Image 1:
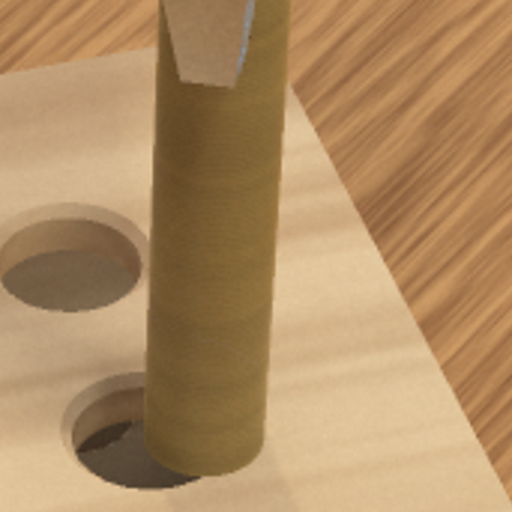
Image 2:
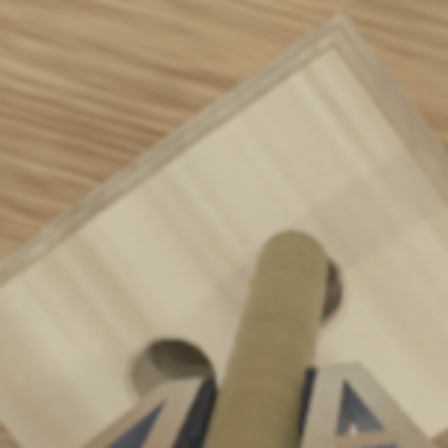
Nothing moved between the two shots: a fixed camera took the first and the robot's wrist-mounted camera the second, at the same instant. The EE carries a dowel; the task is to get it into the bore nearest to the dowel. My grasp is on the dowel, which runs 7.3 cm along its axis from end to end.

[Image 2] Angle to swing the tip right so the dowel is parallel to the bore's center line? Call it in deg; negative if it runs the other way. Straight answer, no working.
0

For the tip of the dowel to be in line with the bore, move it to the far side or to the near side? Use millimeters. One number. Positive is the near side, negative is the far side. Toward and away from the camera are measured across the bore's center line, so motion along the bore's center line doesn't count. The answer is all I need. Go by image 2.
-4

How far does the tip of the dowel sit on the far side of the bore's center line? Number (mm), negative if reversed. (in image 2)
-4

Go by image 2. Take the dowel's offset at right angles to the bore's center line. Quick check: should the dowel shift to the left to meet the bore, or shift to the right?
It should shift to the right.

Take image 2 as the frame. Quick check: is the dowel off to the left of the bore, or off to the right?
It's off to the left.
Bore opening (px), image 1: (147, 429)
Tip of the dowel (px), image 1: (203, 435)
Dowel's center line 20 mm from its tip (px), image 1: (212, 257)
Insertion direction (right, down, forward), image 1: [0.04, 0.69, 0.72]
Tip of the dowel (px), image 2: (292, 264)
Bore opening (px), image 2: (298, 295)
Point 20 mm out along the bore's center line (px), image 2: (288, 345)
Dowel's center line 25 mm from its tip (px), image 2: (279, 326)
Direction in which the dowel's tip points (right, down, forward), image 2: [-0.05, -0.28, 0.96]
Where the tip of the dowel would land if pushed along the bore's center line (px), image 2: (293, 264)
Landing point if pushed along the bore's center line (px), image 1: (203, 436)
